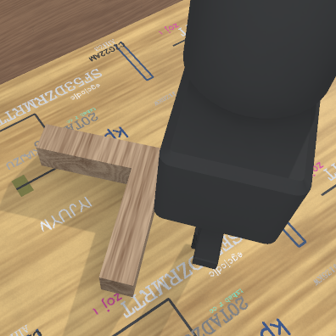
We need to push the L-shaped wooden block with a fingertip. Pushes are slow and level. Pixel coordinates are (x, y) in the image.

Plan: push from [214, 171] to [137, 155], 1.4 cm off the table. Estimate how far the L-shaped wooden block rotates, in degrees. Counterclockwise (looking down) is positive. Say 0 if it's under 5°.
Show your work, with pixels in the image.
In the image, it goes mostly left.
The center of mass is at [116, 190].
The push's line passes above the center of mass.
Pushing left, above the center of mass, turns it counterclockwise.
Answer: 18
